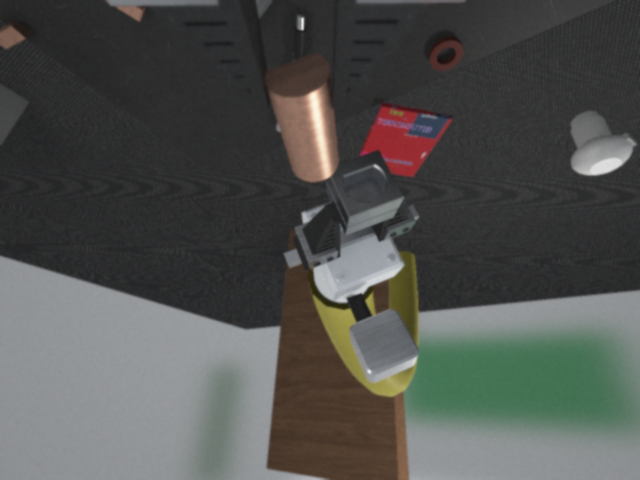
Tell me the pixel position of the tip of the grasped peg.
(314, 162)
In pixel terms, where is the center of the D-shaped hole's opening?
(364, 181)
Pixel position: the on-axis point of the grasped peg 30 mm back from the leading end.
(299, 87)
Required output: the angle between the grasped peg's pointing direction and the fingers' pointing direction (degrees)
8 degrees
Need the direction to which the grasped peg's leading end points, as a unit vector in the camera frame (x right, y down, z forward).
[0.11, 0.41, 0.91]
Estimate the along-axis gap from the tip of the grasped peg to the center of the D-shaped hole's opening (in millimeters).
29 mm
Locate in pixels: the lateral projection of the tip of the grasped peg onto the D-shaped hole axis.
(375, 140)
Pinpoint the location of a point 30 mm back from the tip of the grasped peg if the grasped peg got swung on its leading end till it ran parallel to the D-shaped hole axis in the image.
(312, 96)
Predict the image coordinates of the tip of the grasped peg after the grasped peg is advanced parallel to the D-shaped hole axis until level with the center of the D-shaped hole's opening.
(316, 199)
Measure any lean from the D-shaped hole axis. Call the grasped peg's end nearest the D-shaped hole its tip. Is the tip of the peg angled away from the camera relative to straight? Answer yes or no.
no
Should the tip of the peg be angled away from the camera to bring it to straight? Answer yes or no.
yes
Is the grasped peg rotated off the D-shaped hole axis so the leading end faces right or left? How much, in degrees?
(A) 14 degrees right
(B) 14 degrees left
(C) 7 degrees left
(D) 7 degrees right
D
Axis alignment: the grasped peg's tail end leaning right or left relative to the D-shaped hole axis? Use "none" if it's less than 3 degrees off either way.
Left
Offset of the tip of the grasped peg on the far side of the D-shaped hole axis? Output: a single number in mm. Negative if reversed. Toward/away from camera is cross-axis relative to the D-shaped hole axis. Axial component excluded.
-11
